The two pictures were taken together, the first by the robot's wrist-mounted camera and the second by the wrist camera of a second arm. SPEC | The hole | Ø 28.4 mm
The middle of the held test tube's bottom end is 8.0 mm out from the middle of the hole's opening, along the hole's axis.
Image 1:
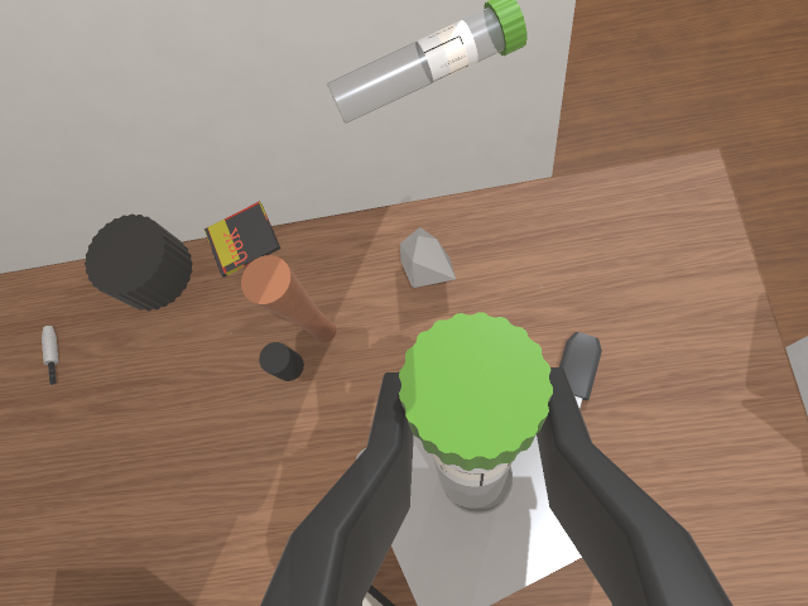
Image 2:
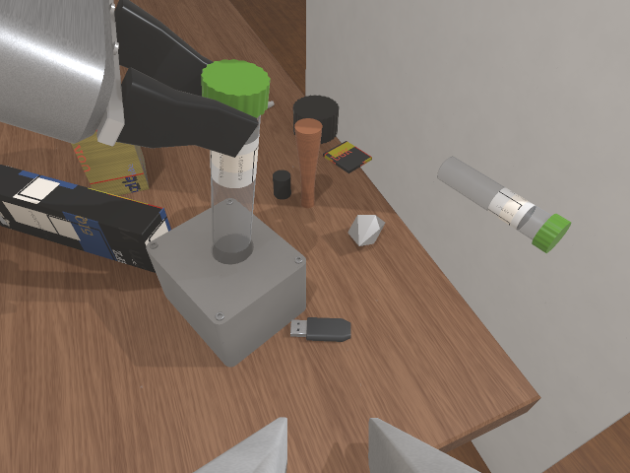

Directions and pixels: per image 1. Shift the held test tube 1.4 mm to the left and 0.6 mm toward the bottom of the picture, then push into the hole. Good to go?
Not yet. That move goes the wrong way. Swing the held test tube's tail end 3.9 degrees to the left and 7.4 degrees toward the bottom of the picture, pivoting on its leading end. Shift the held test tube 1.4 mm to the right and 0.6 mm toward the bottom of the picture. Then guide it straight in.
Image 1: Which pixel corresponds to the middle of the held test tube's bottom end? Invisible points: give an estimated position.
(471, 474)
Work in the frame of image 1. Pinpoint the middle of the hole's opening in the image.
(476, 476)
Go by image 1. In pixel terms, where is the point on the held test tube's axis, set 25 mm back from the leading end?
(472, 463)
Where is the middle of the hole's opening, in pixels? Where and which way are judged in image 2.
(232, 248)
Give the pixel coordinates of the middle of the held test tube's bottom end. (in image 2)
(231, 238)
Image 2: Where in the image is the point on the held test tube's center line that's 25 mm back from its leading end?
(232, 214)
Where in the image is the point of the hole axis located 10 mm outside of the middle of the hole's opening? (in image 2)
(230, 238)
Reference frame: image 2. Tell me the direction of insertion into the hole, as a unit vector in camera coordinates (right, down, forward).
[-0.02, 0.67, 0.74]
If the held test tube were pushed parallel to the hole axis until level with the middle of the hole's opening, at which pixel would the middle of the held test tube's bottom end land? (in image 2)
(233, 246)
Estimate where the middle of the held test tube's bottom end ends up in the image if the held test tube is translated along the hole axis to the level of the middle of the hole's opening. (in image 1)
(473, 474)
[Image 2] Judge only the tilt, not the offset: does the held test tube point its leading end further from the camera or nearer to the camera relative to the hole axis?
further
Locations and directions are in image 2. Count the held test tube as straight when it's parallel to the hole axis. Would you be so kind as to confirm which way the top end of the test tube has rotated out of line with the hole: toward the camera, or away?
Toward
